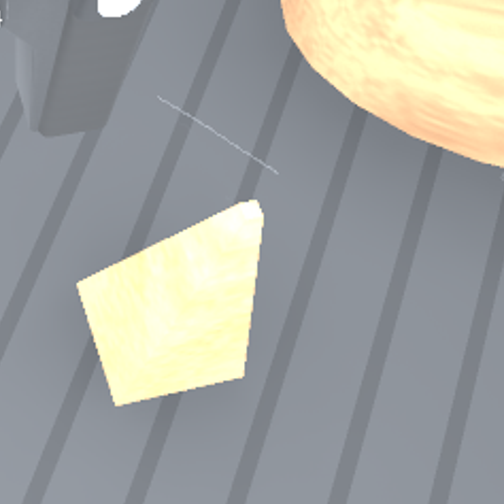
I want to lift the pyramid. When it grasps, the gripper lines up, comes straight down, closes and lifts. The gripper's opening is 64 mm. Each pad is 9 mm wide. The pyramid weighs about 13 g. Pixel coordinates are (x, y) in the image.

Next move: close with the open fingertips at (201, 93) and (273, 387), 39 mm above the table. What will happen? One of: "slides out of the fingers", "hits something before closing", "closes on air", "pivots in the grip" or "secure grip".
secure grip
